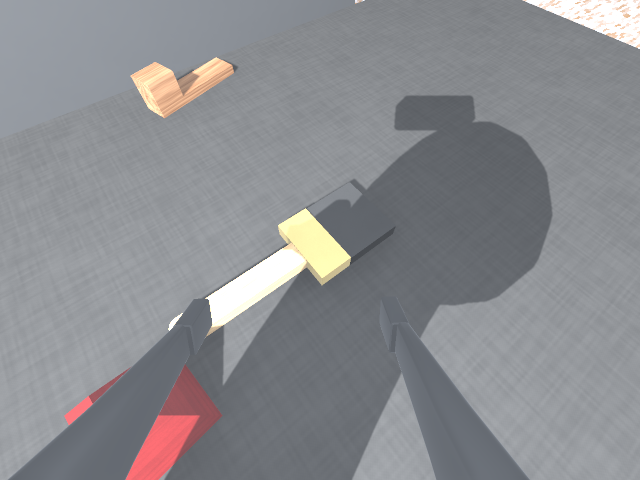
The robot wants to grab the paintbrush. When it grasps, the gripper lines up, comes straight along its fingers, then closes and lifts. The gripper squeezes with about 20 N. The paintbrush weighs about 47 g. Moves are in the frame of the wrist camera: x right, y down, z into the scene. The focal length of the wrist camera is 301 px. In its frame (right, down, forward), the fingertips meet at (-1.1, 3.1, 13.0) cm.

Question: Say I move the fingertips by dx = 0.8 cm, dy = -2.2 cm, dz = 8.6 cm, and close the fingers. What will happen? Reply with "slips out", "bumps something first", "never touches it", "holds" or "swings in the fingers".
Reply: bumps something first

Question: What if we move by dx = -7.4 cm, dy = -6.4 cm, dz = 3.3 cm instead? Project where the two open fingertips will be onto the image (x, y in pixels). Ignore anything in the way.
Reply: (96, 179) and (231, 178)

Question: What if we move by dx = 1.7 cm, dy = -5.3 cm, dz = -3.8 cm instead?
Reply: (220, 169) and (458, 167)
